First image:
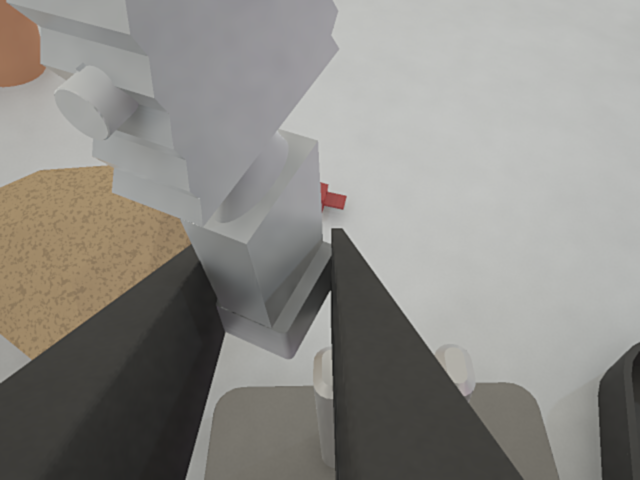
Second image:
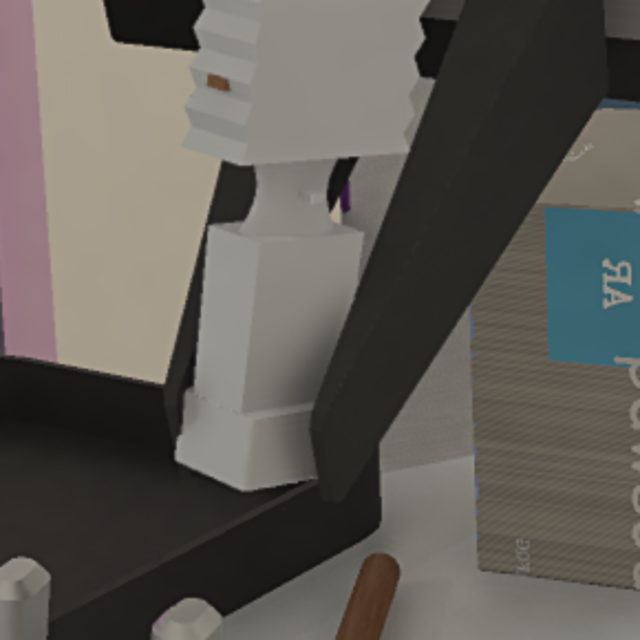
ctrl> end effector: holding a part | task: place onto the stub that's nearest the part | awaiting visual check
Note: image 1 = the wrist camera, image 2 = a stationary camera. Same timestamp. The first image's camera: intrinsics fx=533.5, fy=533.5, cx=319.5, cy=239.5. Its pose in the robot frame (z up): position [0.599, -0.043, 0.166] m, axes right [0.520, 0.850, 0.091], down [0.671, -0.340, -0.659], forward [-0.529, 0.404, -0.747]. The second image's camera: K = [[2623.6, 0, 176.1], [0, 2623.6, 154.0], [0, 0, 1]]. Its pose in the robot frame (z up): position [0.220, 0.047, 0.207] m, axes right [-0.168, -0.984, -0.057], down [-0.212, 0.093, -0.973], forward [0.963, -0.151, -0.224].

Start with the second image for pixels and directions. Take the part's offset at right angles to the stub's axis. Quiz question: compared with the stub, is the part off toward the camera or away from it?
Toward it
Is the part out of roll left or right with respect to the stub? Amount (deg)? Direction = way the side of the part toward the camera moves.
26° left
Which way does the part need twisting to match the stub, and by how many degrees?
Counterclockwise, 26°
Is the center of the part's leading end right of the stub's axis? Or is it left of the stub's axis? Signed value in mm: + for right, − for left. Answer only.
7.9
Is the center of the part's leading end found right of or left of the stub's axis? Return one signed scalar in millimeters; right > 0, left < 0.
7.9
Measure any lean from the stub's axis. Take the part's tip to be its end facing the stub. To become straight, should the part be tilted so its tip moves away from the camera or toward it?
It should be tilted so its tip moves away from the camera.
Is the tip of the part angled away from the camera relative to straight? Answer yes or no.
no
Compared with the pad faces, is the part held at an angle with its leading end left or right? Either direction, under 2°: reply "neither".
left
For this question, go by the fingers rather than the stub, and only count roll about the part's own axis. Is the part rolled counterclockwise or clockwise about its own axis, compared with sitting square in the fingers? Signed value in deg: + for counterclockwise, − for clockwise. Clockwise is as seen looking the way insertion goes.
-26
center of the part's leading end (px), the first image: (281, 303)
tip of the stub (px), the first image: (331, 367)
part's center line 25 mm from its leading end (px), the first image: (261, 217)
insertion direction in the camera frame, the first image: [0.04, 0.66, 0.75]
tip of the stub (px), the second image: (188, 610)
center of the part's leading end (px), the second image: (257, 466)
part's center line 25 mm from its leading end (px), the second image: (279, 289)
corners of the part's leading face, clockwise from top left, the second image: (171, 459), (270, 442), (343, 473), (244, 493)
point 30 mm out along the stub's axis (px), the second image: (203, 409)
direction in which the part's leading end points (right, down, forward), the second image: [-0.11, 0.97, 0.20]
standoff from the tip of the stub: 23.6 mm
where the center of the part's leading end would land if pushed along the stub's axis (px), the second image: (244, 625)
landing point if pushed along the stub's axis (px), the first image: (292, 365)
